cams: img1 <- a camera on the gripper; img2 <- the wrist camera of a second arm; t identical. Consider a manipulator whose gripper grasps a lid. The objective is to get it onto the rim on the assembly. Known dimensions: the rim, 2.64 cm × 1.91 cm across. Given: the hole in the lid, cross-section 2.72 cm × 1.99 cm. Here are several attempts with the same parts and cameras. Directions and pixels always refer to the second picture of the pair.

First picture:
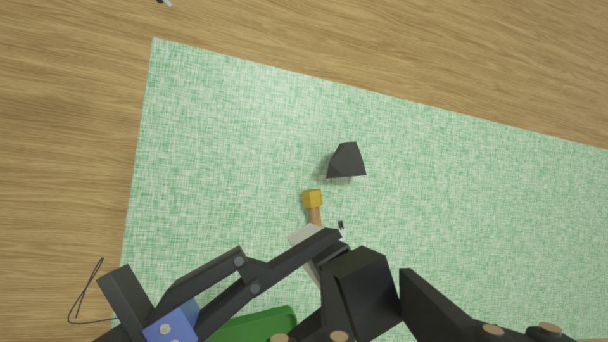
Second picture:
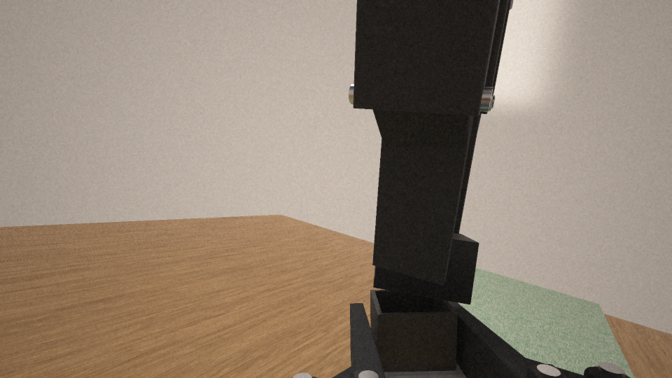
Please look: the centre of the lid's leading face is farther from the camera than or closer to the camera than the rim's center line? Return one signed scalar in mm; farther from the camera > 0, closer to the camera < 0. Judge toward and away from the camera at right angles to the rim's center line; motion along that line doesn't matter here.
1

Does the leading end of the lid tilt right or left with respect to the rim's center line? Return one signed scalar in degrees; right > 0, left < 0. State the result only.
-7

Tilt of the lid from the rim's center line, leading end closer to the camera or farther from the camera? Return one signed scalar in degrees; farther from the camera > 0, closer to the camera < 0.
-7

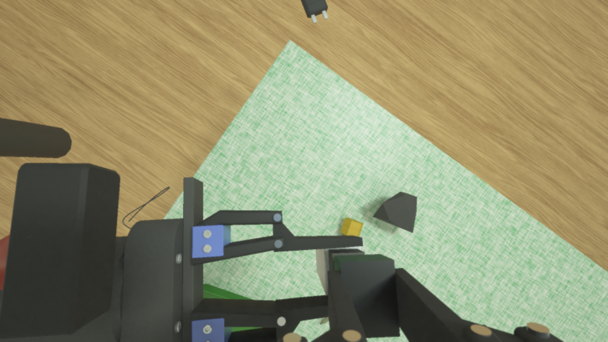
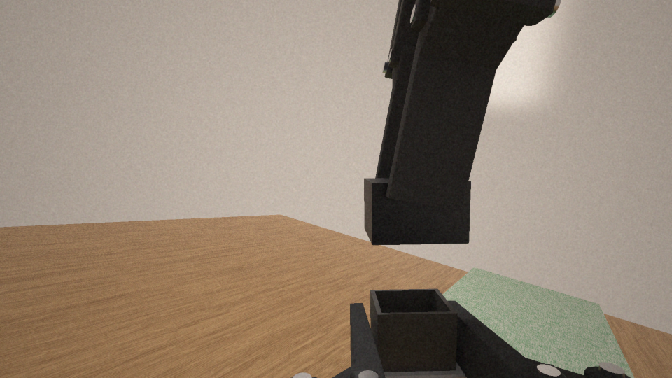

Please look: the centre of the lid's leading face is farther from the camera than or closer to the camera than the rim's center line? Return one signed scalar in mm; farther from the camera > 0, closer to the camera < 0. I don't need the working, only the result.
0

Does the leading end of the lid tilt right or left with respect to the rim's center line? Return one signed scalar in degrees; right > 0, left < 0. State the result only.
0

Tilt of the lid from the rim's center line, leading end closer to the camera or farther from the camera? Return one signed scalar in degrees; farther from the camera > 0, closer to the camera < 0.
0

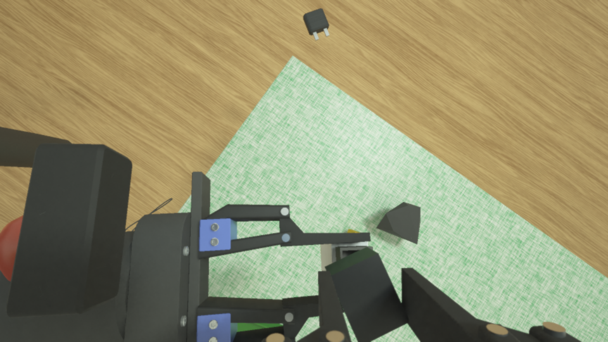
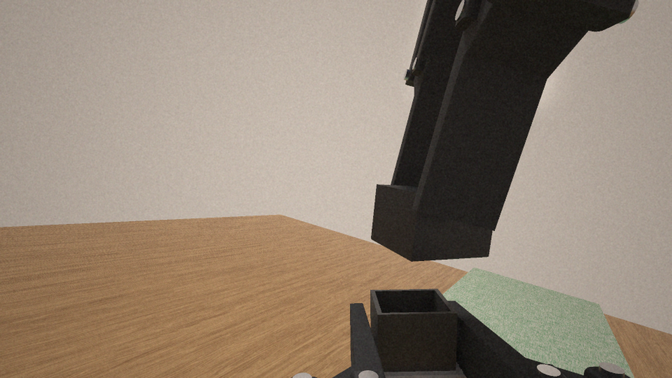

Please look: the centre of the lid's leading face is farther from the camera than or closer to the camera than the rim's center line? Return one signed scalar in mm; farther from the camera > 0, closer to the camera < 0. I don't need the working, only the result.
-3

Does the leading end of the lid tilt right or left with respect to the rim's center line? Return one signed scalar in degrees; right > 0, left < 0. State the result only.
-6

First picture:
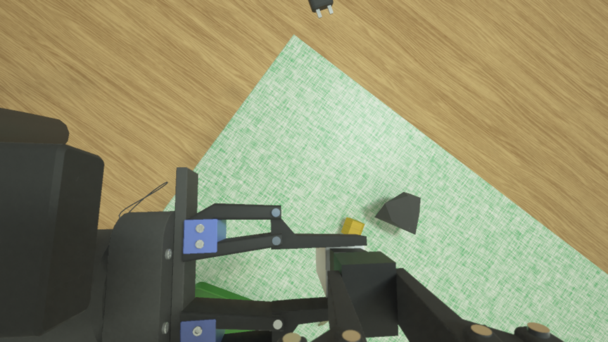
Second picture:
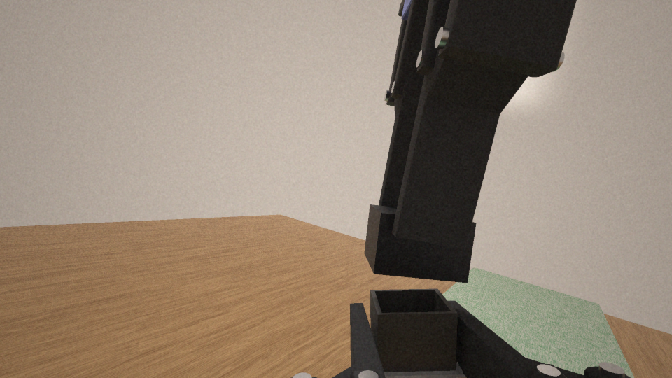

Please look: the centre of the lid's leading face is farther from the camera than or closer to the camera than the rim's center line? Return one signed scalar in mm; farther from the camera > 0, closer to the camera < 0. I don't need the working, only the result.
0

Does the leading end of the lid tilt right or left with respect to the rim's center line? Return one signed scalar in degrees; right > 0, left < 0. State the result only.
-6

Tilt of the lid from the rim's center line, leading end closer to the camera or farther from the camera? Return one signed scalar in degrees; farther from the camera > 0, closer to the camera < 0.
-4
